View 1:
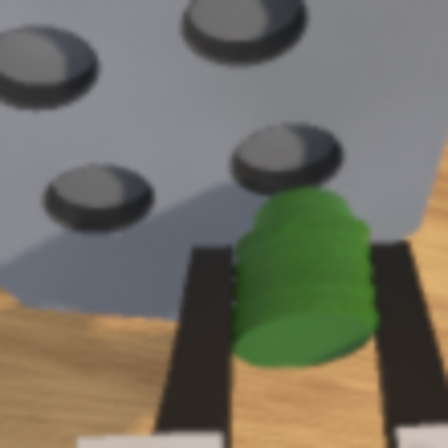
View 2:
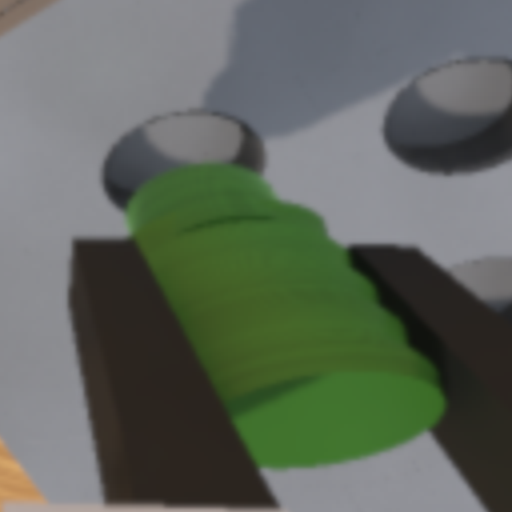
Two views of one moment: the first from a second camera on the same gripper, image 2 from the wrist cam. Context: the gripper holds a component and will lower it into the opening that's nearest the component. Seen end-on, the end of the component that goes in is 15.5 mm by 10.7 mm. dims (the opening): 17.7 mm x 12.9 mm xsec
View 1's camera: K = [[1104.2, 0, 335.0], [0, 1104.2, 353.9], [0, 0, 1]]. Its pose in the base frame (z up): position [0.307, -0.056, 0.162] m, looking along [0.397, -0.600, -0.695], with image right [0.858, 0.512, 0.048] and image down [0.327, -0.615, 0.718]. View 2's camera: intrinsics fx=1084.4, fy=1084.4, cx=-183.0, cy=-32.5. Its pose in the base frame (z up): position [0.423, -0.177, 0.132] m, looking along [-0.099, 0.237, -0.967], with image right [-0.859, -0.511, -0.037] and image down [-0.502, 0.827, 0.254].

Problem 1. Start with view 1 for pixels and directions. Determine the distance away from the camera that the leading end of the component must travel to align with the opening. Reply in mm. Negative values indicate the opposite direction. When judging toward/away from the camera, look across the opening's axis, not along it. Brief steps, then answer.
View 1: tip at [302, 216], opening at [286, 161]
View 2: tip at [197, 205], opening at [183, 168]
Let g be the gap along the axis, d the offset away from view 1's camera, and s the offset to the right in view 1
s ≈ 2.2 mm
In view 1 it looks 8.5 mm out along the axis: 0.59 g + 0.81 d - 0.01 s = 8.5
In view 2 it looks 3.9 mm out along the axis: 0.49 g - 0.71 d - 0.5 s = 3.9
Solving: g = 12.4 mm, d = 1.5 mm
=> -1.5
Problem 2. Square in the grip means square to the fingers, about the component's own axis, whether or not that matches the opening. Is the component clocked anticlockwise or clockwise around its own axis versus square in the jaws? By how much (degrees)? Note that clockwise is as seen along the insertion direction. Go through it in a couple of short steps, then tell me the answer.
Across its tip, its midline runs from [257, 224] to [348, 207]
Square in the fingers, that would run from [256, 216] to [348, 215]
So it's rolled about 11° anticlockwise
=> Anticlockwise, 11°
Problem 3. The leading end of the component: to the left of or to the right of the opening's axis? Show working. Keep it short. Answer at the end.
Tip at [302, 216], opening at [286, 161]
Gap along the axis ≈ 12.4 mm
Pushed straight in, it lands at [300, 168]
Its miss has a component of 13.5 px to the right
Scale that way ≈ 6.09 px/mm
Offset = 13.5 / 6.09 = 2.2 mm
=> Right
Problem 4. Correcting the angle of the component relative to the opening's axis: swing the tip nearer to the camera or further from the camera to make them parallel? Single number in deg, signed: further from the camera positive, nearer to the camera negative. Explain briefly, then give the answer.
If it were straight, the component would be seen about 39° from end-on
It's seen about 33° from end-on
Its rear end leans 39 - 33 = 6° nearer to the camera, so its tip points further from the camera
=> -6
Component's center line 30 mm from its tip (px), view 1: [303, 337]
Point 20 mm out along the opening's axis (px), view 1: [289, 240]
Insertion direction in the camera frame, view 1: [-0.05, -0.72, 0.69]
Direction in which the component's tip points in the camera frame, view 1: [-0.03, -0.65, 0.76]
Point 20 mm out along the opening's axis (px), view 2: [241, 255]
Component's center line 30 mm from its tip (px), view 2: [314, 412]
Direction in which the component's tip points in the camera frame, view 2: [0.02, -0.35, 0.94]
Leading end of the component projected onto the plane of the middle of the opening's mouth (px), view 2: [165, 156]
